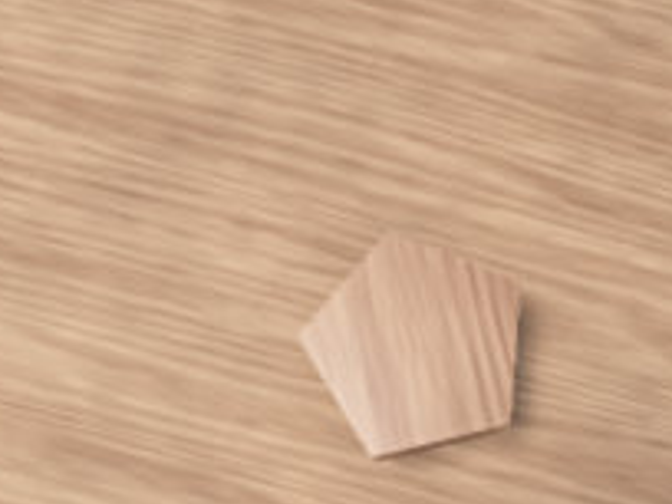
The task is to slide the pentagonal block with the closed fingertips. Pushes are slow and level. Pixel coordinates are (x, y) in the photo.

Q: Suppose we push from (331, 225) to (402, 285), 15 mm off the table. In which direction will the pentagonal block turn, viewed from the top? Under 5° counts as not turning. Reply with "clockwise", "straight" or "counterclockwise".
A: clockwise
